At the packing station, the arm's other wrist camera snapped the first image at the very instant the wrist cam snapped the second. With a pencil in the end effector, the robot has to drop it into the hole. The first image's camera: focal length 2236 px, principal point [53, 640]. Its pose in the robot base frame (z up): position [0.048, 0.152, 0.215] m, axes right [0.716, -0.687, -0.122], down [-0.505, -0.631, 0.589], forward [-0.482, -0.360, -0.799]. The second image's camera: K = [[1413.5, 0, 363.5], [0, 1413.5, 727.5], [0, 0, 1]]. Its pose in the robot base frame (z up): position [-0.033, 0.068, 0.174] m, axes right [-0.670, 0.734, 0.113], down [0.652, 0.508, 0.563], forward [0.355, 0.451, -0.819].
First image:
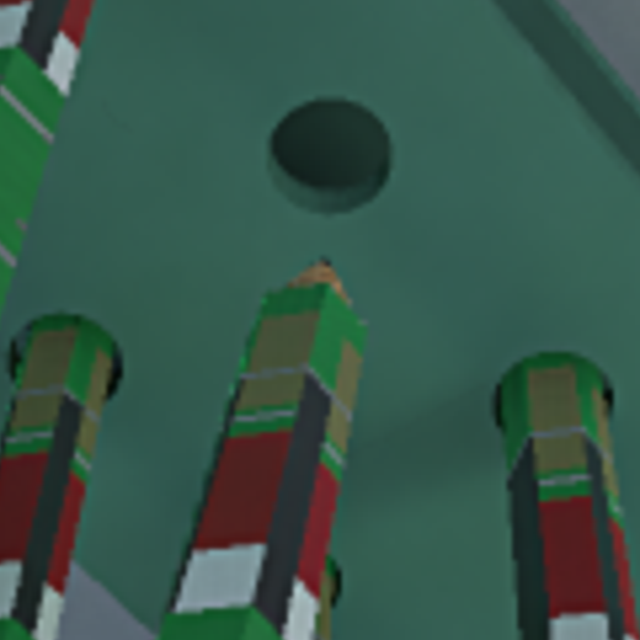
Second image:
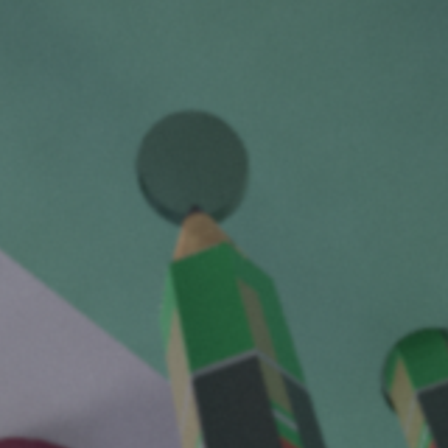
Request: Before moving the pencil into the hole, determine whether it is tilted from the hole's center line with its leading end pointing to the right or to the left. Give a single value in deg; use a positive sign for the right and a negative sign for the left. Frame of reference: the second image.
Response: -4
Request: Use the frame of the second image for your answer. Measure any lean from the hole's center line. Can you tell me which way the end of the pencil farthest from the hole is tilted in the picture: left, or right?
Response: Right
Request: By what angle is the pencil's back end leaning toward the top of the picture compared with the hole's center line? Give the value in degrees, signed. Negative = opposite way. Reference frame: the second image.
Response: -8
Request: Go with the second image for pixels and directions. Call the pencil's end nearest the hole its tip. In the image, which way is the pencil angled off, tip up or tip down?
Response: Tip up
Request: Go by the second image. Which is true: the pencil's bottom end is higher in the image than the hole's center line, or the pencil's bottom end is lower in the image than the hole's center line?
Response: higher
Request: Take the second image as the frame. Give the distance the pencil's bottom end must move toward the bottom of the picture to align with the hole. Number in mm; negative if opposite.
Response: 1.1
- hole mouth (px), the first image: [329, 157]
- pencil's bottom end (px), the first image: [324, 263]
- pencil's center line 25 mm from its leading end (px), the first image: [296, 373]
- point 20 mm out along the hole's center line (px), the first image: [323, 259]
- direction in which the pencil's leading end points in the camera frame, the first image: [0.18, -0.46, 0.87]
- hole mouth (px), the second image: [193, 170]
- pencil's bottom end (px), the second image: [194, 209]
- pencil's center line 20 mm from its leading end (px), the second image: [219, 314]
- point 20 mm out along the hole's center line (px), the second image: [196, 226]
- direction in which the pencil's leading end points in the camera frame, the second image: [-0.18, -0.66, 0.73]
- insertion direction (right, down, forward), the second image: [-0.11, -0.56, 0.82]
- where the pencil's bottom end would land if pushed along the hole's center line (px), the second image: [191, 159]
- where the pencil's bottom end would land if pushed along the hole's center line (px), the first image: [329, 168]
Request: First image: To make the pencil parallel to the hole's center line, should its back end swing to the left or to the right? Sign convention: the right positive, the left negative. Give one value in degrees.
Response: 3
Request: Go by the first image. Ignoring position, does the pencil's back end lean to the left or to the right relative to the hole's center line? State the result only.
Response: left
